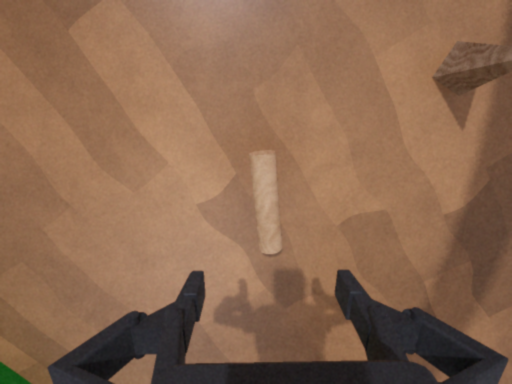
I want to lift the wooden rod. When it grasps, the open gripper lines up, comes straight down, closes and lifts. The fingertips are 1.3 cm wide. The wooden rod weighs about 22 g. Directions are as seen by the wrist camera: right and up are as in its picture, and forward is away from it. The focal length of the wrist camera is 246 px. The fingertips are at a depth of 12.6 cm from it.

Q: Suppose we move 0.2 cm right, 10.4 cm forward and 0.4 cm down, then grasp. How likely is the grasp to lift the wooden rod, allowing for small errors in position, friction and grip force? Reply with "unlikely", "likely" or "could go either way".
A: unlikely

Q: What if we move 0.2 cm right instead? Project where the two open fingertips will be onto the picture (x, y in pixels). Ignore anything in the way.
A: [208, 283] and [339, 281]

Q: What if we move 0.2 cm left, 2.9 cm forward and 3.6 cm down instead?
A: [210, 322] and [316, 321]
